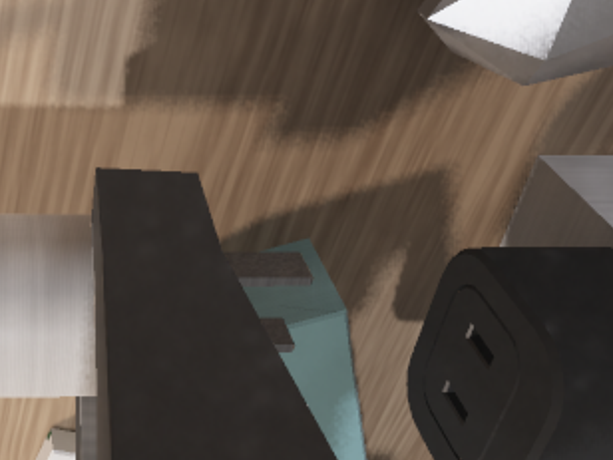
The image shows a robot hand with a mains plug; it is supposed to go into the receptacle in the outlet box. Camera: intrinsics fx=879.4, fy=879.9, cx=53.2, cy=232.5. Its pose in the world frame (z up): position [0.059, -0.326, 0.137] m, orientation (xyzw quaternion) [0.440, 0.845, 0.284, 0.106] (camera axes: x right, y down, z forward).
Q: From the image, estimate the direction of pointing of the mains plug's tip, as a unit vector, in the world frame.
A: [-0.55, 0.83, 0.00]

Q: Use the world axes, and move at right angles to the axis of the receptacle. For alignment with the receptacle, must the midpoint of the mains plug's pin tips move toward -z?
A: Yes

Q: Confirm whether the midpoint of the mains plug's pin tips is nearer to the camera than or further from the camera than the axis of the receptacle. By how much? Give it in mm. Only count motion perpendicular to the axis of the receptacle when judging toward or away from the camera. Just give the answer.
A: 11.8 mm nearer

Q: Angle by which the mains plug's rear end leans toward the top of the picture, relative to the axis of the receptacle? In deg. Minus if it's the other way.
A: 0
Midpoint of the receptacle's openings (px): [466, 375]
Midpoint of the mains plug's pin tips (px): [297, 302]
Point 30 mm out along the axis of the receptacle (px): [288, 378]
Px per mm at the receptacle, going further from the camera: 3.4
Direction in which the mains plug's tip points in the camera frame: [1.00, 0.00, 0.09]
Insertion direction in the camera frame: [1.00, 0.00, 0.09]
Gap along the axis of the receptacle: 32.3 mm
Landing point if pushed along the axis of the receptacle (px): [504, 300]
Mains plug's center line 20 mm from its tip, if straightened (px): [165, 303]
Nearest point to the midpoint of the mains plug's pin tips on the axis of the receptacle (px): [274, 378]
